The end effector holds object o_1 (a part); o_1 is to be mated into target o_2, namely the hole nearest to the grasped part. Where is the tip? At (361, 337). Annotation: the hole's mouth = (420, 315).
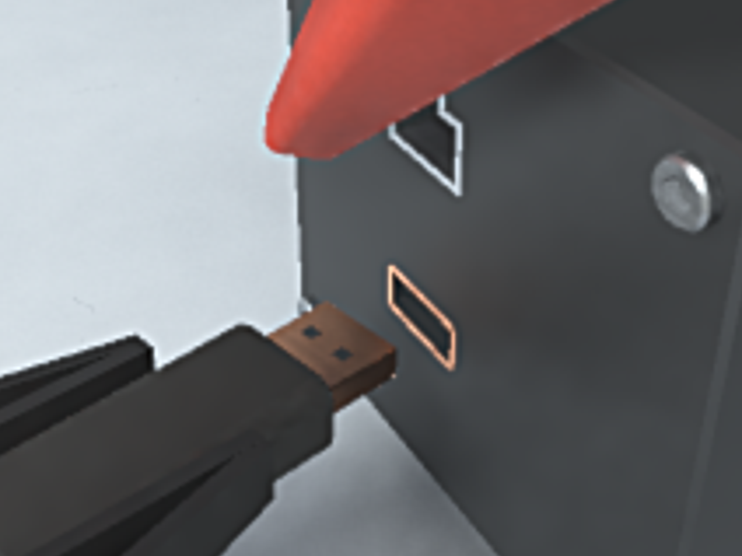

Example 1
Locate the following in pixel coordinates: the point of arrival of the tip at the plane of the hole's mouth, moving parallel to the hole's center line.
(401, 322)
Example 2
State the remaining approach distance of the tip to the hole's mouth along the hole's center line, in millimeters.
5.5 mm
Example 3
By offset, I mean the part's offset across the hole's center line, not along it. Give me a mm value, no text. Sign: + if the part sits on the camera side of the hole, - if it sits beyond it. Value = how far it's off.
-5.7
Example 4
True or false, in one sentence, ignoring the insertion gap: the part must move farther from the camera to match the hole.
False, it must not move farther from the camera.
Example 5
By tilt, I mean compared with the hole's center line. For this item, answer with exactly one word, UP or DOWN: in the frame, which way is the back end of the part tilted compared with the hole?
DOWN
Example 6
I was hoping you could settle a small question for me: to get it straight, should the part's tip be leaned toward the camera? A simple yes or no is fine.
Yes
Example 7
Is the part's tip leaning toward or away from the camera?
It's leaning away from the camera.
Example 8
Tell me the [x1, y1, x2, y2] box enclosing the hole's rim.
[391, 269, 451, 364]
